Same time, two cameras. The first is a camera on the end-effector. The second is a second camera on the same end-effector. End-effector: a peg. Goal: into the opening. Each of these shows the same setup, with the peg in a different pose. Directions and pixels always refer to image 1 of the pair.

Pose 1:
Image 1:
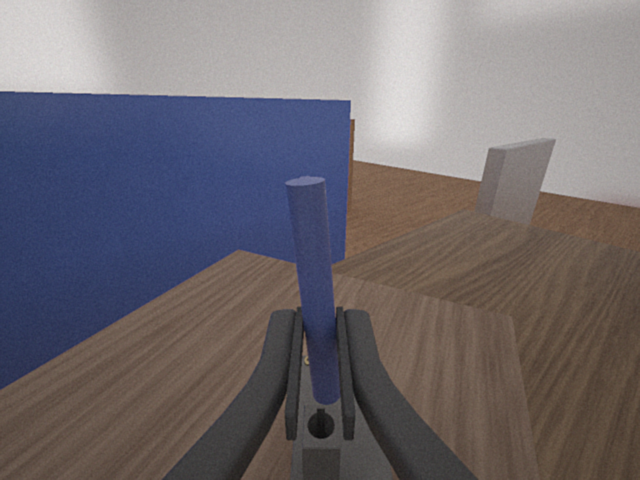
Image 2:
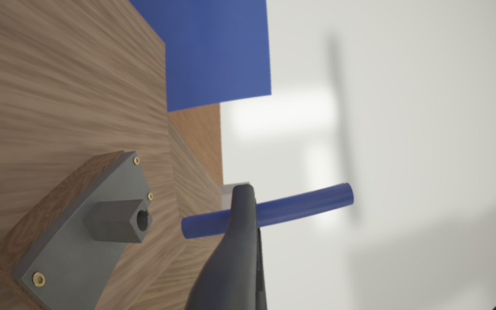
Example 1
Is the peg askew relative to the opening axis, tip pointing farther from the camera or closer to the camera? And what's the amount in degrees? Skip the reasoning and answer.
closer, 2 deg

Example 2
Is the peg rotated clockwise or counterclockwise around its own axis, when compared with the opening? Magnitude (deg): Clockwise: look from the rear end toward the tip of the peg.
counterclockwise, 4 deg

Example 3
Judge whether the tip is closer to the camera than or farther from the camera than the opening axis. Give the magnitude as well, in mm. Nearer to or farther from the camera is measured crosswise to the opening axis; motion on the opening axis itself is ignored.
closer, 4.1 mm

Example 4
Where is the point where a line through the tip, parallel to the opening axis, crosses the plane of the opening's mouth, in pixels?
[326, 436]

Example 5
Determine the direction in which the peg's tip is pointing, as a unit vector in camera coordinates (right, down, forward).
[0.08, 0.92, 0.38]

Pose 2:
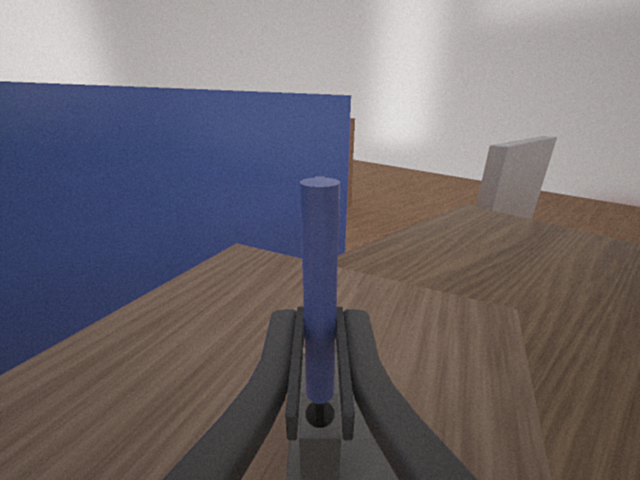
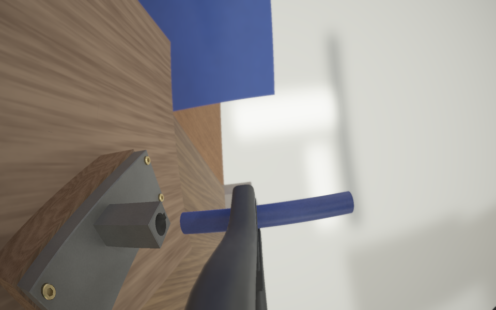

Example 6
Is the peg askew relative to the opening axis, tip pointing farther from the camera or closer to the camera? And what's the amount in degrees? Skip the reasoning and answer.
0 deg

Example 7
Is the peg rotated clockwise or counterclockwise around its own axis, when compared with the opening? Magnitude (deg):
0 deg

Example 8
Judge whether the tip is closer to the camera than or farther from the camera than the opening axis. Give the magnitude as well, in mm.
0.0 mm

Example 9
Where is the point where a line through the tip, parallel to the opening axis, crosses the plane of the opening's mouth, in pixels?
[320, 413]

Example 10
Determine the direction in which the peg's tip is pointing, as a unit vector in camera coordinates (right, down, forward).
[0.00, 0.91, 0.41]

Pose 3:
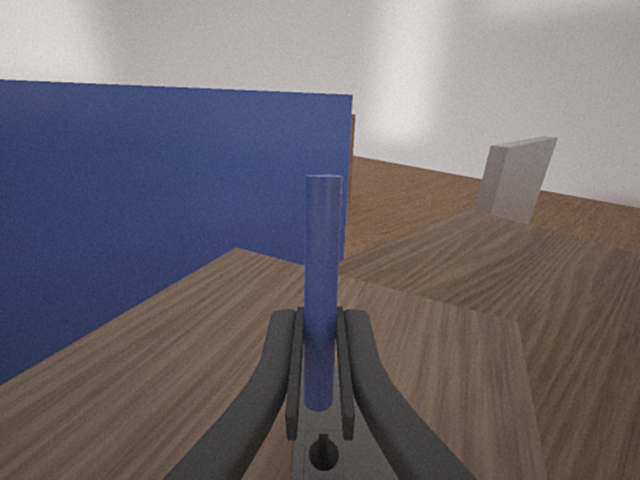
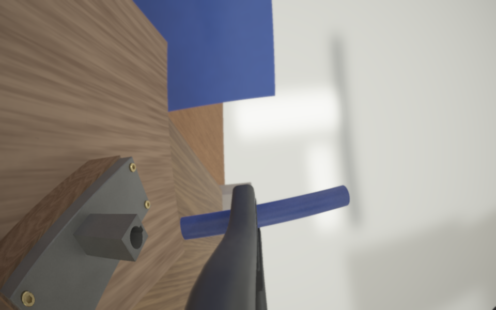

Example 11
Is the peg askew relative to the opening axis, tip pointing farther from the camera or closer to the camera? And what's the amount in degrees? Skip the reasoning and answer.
closer, 9 deg

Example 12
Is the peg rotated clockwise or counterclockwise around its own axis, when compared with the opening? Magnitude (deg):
clockwise, 15 deg

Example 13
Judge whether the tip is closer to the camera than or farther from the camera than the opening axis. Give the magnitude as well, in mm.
farther, 3.3 mm

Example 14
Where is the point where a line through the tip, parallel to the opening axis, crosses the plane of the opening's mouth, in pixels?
[317, 442]

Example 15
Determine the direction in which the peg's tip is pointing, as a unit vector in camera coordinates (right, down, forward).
[-0.02, 0.96, 0.27]

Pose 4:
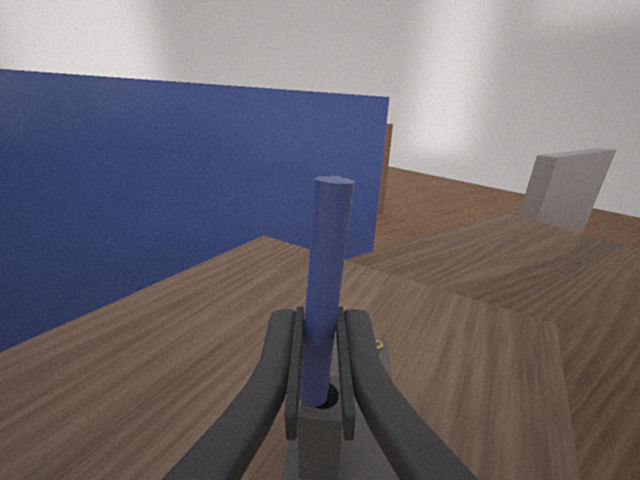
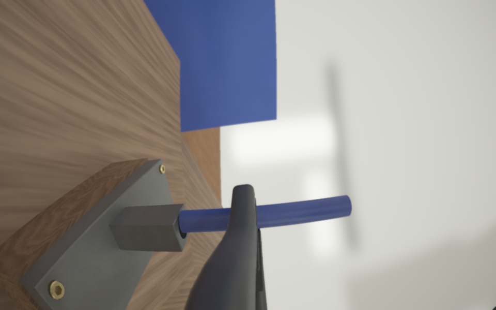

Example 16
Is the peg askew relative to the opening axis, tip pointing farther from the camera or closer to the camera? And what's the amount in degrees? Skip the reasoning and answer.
closer, 2 deg

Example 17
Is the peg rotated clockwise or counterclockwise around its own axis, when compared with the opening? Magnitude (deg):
0 deg

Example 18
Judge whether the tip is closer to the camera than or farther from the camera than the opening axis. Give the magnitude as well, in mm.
closer, 0.4 mm

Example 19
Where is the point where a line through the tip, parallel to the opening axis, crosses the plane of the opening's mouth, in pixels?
[312, 395]

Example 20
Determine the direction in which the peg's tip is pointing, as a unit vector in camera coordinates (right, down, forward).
[-0.08, 0.93, 0.36]

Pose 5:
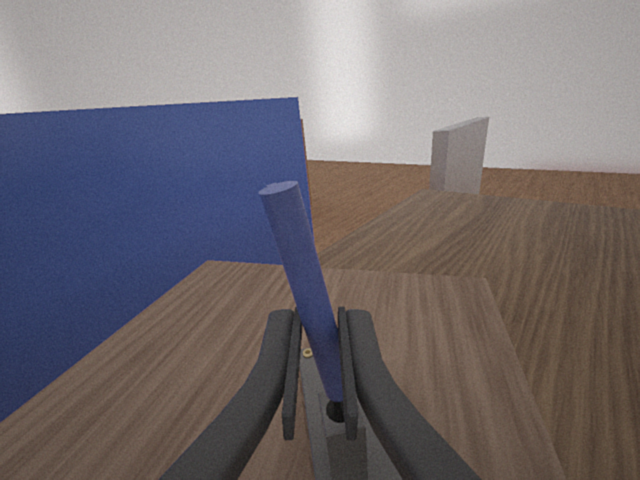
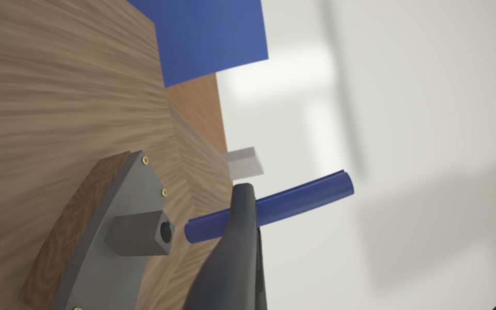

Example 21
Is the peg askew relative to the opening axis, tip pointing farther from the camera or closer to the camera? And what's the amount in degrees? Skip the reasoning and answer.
0 deg

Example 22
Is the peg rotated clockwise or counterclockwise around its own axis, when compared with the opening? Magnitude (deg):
counterclockwise, 16 deg

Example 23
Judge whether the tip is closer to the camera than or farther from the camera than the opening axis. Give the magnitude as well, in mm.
closer, 2.0 mm

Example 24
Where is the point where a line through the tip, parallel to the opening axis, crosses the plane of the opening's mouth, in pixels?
[341, 414]

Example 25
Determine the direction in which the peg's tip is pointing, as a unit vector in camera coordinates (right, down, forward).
[0.23, 0.88, 0.41]

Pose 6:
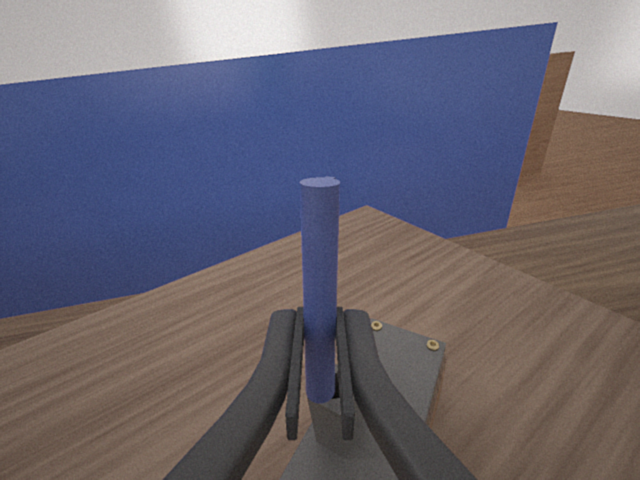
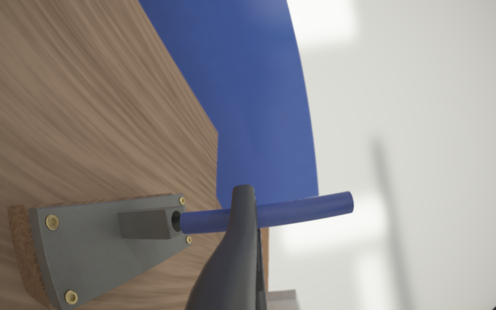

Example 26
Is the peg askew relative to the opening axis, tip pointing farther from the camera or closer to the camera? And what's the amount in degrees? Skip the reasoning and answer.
closer, 6 deg

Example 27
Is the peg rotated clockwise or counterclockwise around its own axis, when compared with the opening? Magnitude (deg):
counterclockwise, 4 deg

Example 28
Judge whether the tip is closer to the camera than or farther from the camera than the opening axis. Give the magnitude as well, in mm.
closer, 6.3 mm

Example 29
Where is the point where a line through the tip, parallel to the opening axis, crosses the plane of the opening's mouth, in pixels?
[322, 405]

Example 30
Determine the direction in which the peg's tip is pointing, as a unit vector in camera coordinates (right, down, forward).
[0.00, 0.91, 0.41]
